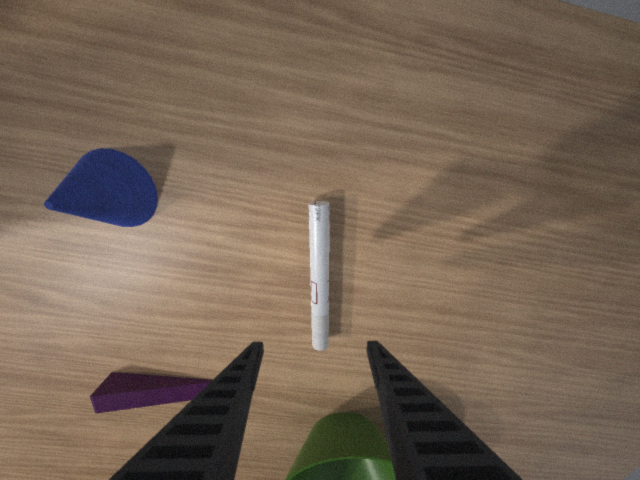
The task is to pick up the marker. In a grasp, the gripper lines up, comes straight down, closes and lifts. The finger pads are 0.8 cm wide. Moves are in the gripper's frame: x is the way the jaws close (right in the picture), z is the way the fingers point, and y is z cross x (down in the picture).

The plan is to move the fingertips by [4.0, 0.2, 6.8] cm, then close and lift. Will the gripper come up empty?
Yes.
